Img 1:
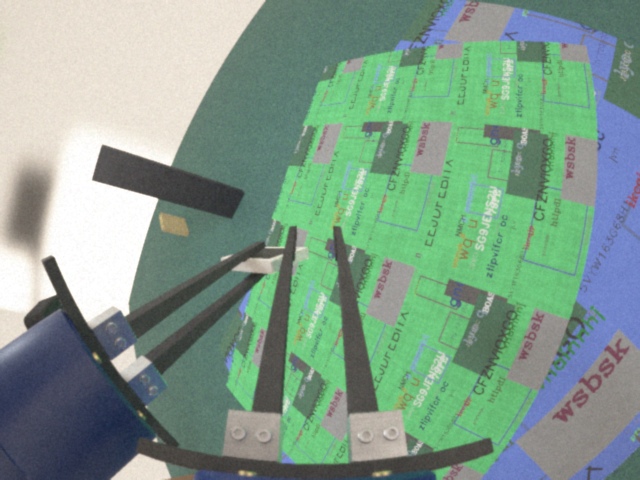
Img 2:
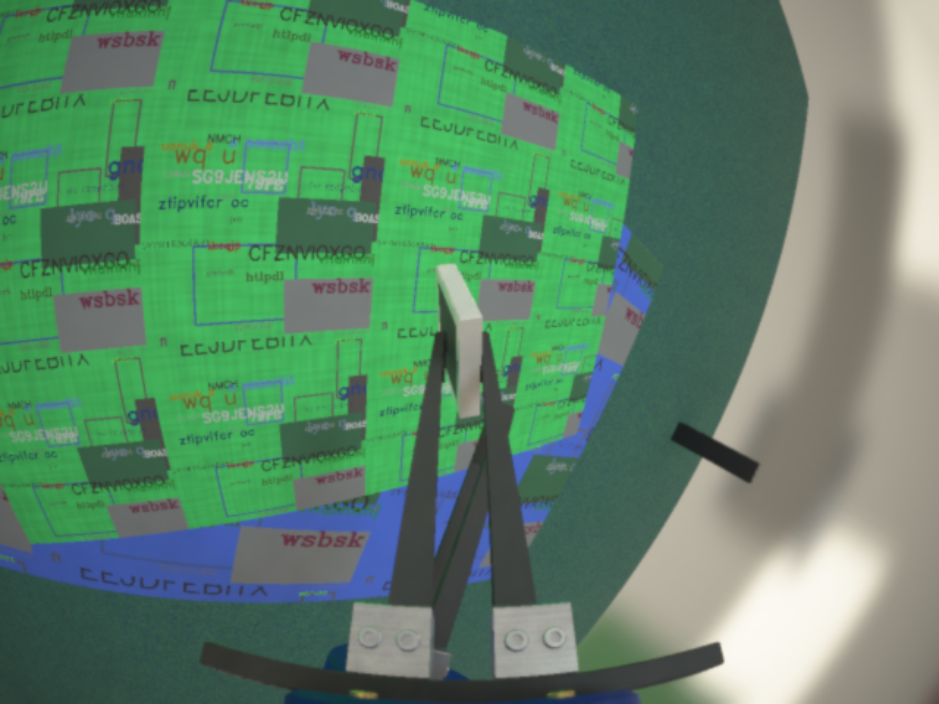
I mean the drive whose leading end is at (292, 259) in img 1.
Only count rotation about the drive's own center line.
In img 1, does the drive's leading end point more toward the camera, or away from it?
toward
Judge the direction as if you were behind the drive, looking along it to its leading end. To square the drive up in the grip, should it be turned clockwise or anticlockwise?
clockwise
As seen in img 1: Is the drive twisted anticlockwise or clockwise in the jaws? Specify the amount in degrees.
clockwise, 13°
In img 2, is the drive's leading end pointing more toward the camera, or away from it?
away
